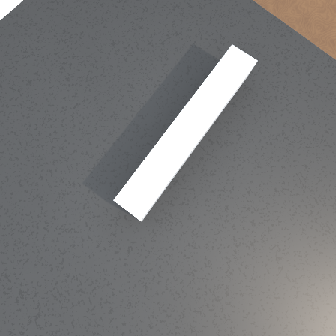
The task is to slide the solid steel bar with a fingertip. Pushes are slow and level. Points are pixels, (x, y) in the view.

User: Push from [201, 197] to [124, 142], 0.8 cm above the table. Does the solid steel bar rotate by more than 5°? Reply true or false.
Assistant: true
